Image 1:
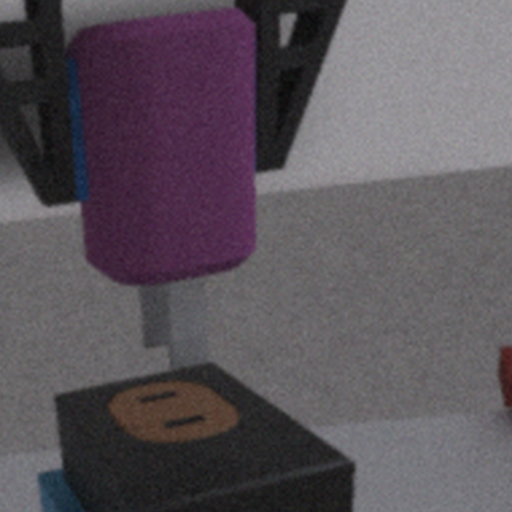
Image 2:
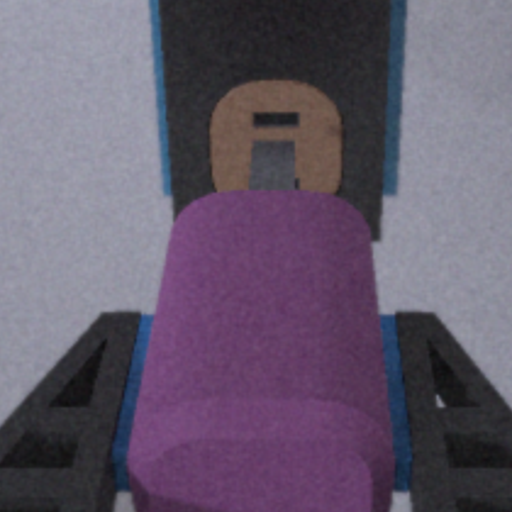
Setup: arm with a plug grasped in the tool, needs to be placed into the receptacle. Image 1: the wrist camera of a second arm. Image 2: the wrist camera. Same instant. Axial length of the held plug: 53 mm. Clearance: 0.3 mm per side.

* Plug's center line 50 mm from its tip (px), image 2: (261, 474)
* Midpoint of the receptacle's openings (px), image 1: (170, 408)
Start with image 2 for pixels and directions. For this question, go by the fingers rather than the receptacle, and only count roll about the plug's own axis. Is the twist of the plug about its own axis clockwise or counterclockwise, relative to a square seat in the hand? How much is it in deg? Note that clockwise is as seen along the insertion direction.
0 degrees
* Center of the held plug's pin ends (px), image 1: (174, 355)
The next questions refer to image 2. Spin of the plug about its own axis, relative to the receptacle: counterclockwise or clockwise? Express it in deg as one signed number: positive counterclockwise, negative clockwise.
0
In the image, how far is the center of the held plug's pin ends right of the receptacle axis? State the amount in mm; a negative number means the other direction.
-0.1
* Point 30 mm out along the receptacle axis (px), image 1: (161, 248)
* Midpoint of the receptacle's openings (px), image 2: (276, 153)
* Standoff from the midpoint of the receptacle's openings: 11.6 mm
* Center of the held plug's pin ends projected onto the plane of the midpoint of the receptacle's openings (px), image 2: (276, 136)
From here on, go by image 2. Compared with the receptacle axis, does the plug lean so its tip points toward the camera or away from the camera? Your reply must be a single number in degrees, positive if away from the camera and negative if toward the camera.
0
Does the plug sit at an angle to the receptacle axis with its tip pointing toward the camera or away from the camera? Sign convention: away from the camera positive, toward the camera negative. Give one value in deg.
0
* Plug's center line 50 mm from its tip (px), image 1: (157, 43)
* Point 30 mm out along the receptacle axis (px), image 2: (271, 282)
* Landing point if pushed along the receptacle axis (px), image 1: (177, 415)
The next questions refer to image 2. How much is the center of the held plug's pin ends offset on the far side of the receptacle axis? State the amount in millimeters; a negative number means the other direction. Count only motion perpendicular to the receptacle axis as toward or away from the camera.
-3.2
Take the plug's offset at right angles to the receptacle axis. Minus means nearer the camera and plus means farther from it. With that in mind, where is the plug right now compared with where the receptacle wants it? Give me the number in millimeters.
-3.2 mm
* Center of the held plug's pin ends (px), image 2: (274, 179)
